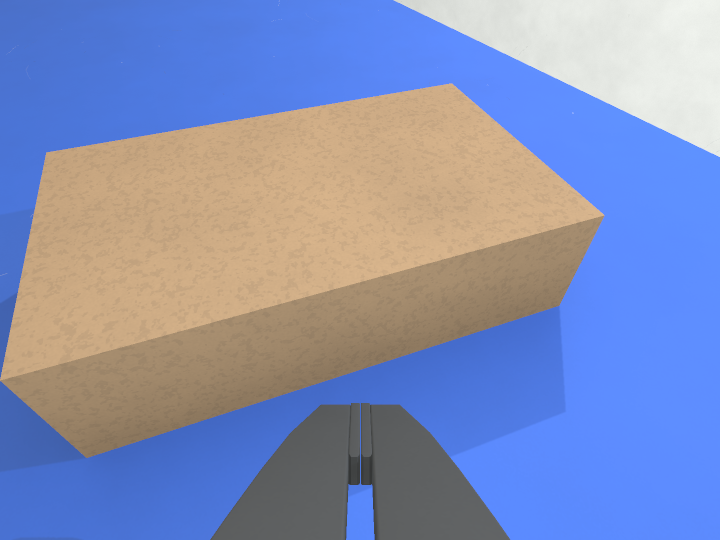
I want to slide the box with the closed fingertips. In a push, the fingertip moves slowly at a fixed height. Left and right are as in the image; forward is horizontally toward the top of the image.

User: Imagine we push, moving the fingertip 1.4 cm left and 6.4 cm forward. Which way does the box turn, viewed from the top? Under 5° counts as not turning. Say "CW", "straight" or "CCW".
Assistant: straight

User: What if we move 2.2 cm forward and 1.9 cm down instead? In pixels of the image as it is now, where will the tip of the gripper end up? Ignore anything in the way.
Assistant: (360, 373)

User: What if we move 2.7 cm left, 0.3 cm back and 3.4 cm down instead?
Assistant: (264, 480)

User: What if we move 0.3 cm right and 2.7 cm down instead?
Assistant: (371, 460)

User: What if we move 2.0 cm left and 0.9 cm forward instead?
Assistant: (278, 379)

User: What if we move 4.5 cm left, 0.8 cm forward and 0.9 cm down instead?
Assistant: (188, 400)

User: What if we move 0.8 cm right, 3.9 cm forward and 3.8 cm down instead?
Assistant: (383, 359)
